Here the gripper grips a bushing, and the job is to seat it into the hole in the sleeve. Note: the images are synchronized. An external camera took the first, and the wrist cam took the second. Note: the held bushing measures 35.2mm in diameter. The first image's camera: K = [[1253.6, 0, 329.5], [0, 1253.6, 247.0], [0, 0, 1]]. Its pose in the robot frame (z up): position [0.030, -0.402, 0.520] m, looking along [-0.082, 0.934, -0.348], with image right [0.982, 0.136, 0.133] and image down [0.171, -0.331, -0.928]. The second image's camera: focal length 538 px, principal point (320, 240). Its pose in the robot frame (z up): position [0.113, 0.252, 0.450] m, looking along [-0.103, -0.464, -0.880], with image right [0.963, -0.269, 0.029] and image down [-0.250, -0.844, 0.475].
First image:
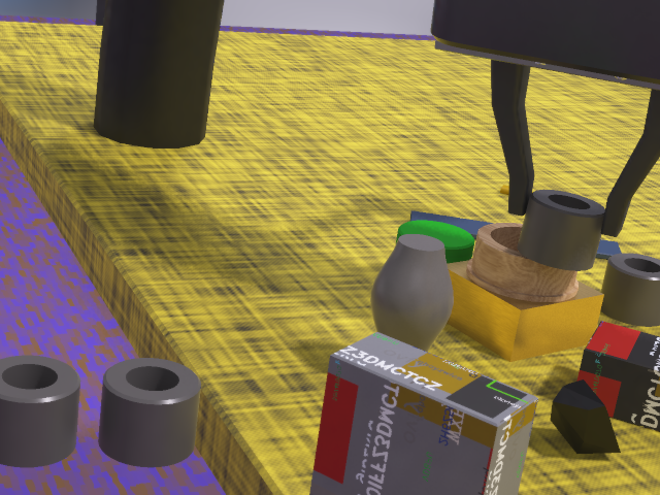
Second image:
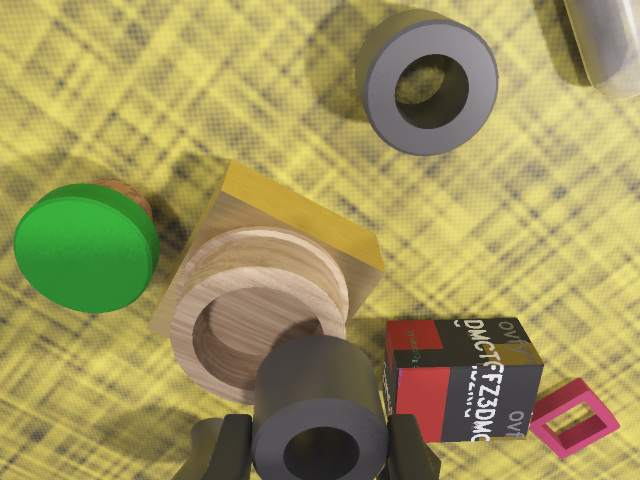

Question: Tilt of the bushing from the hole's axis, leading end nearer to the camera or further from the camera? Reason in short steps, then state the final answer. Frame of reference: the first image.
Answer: If it were straight, the bushing would be seen about 71° from end-on
It's seen about 73° from end-on
Its back end leans 73 - 71 = 2° further from the camera, so its leading end points nearer to the camera
Answer: Nearer

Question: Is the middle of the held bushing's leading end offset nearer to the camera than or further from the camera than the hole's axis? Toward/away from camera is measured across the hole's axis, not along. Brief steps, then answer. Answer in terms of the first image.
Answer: The first image: leading end at (555, 256), hole at (529, 240)
The second image: leading end at (315, 384), hole at (258, 342)
Let g be the gap along the axis, d the offset away from the first image's camera, and s the offset to the right in the first image
s ≈ 12.8 mm
In the first image it looks -4.6 mm out along the axis: 0.95 g + 0.32 d = -4.6
In the second image it looks 10.5 mm out along the axis: 0.63 g - 0.73 d - 0.25 s = 10.5
Solving: g = 1.1 mm, d = -17.8 mm
Answer: Nearer

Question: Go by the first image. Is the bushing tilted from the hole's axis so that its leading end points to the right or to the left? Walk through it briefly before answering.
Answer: Leading end at (555, 256)
20 mm back along its center line: (565, 214)
If it were straight, that would be at (563, 214)
The difference has a component of 2.1 px to the right
At about 2.26 px/mm, that's 2.1 / 2.26 = 0.9 mm
Its back end leans asin(0.9 / 20) = 3° that way, so its leading end points to the left
Answer: Left

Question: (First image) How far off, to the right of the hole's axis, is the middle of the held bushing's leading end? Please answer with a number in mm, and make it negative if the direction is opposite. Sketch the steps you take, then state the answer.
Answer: Leading end at (555, 256), hole at (529, 240)
Gap along the axis ≈ 1.2 mm
Pushed straight in, it lands at (554, 258)
Its miss has a component of 28.0 px to the right
Scale that way ≈ 2.19 px/mm
Offset = 28.0 / 2.19 = 12.8 mm
Answer: 12.8
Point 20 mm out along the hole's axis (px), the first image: (537, 200)
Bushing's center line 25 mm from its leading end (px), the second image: (321, 451)
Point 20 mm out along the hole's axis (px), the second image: (252, 393)
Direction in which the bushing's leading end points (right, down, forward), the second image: [-0.07, -0.44, 0.90]
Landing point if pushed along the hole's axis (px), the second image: (315, 381)
